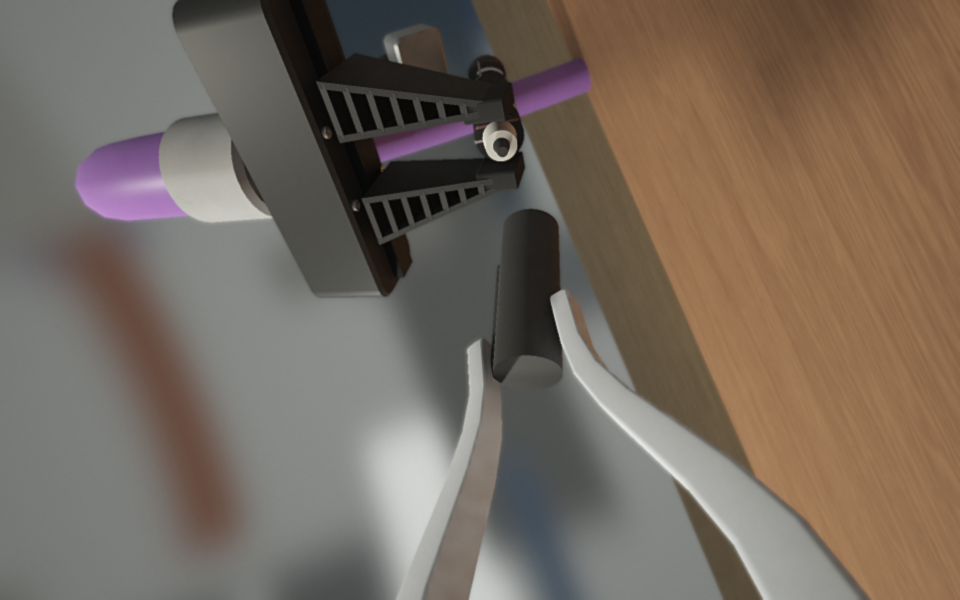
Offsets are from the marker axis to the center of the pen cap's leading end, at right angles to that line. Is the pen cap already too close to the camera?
No
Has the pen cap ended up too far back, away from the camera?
Yes
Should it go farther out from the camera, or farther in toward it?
Farther in toward the camera, 2.2 mm.
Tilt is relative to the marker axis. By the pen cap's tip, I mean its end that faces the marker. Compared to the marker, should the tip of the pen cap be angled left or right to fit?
Left.
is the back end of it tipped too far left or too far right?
left
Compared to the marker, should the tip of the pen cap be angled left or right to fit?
Left.
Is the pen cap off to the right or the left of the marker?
It's off to the right.
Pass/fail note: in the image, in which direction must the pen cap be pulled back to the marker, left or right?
Left
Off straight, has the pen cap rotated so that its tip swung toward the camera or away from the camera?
Toward the camera
